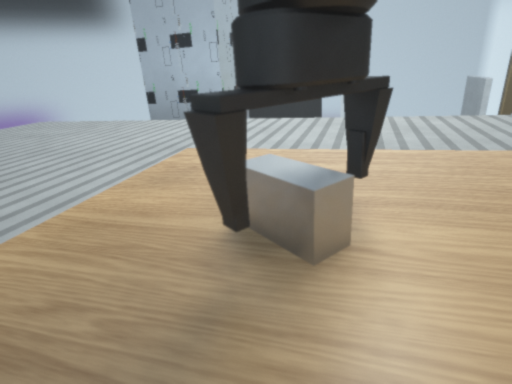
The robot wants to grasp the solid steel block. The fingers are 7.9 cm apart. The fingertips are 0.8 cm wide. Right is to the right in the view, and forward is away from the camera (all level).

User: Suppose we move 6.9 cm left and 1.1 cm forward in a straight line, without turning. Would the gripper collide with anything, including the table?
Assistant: Yes
